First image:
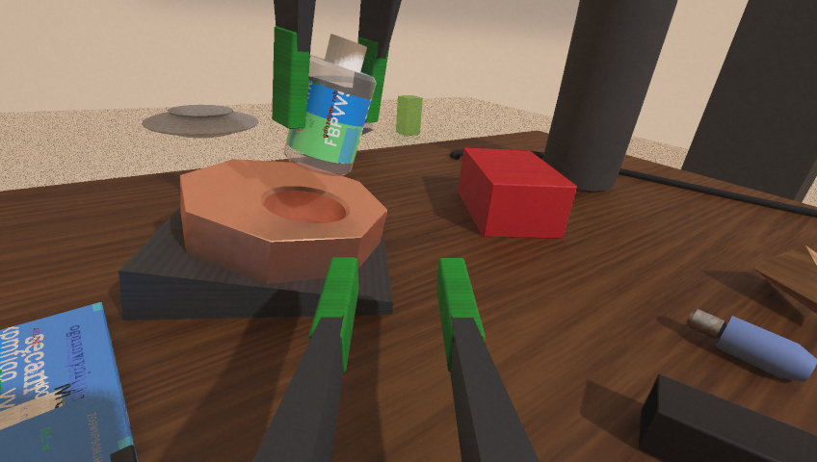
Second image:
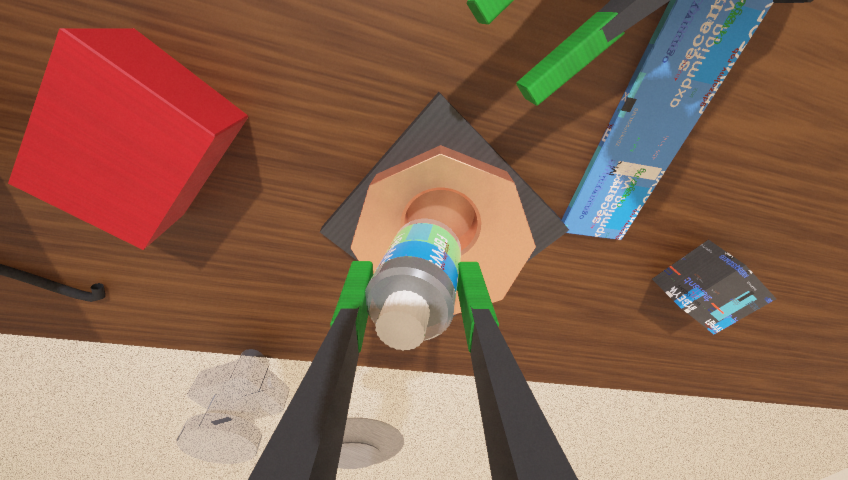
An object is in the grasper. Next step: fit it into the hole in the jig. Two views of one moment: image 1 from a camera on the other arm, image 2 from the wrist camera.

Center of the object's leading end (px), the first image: [317, 164]
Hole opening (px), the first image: [306, 203]
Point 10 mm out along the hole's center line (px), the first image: [309, 186]
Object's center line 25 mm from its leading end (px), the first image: [329, 118]
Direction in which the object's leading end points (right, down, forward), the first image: [-0.32, 0.88, 0.35]
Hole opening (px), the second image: [440, 226]
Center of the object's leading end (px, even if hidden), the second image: [427, 248]
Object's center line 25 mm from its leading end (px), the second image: [419, 273]
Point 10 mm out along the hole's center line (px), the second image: [440, 234]
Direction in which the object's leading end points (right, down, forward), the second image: [0.17, -0.44, 0.88]
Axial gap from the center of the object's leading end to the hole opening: 20.2 mm
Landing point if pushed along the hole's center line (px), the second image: [429, 231]
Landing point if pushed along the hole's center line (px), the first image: [312, 198]
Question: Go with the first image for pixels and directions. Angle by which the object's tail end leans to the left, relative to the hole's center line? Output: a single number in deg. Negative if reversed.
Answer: -6
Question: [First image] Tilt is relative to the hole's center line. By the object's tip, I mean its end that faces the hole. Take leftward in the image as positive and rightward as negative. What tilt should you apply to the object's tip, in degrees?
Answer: -6°
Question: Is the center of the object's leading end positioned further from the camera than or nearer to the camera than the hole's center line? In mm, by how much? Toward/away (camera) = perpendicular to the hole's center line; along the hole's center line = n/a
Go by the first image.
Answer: 7.1 mm further
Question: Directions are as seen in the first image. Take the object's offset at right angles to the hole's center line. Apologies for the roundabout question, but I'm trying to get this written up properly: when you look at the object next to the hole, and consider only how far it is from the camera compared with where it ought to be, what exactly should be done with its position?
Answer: Move it closer to the camera
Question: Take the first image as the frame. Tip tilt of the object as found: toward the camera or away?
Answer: As found, the tip is tilted 3° toward the camera.
